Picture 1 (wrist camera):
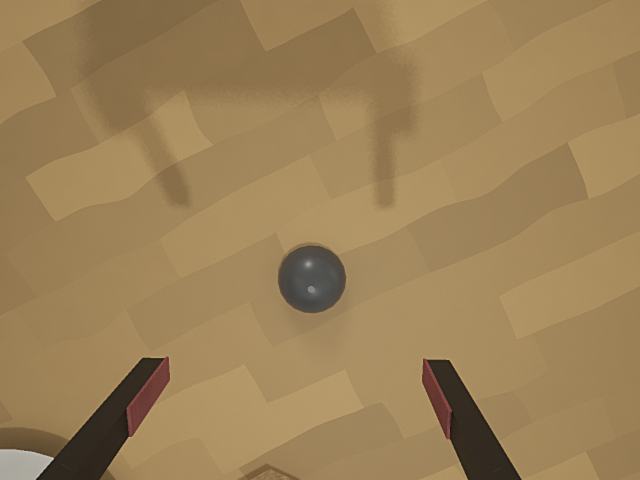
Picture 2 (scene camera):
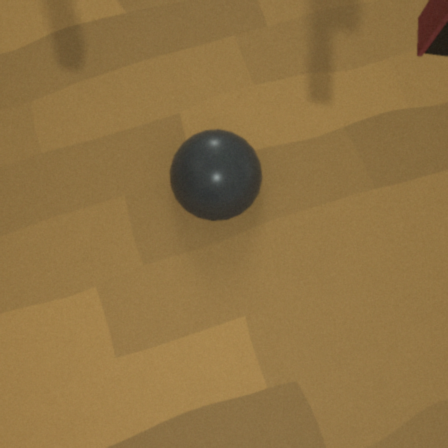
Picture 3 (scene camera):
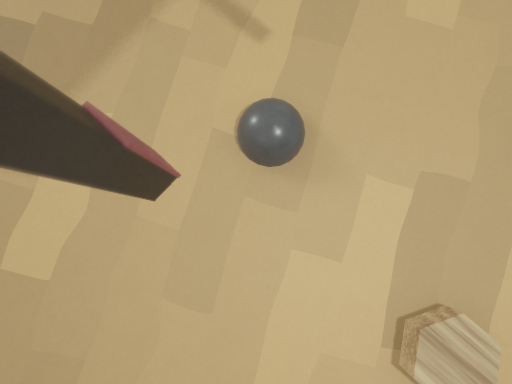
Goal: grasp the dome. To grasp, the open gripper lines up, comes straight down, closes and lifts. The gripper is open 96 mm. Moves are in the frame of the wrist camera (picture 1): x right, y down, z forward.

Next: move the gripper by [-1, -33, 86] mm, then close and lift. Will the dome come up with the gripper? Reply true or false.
false

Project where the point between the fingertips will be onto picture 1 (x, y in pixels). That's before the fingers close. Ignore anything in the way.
[301, 267]

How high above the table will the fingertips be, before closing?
19 mm

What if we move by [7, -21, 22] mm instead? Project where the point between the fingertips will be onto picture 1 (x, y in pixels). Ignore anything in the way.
[313, 305]

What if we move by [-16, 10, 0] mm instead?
[252, 395]

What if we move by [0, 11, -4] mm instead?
[295, 400]

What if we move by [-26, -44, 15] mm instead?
[233, 251]

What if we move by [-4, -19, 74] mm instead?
[295, 294]

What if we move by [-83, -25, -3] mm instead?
[72, 304]

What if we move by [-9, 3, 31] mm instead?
[278, 356]

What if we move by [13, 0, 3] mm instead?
[330, 366]
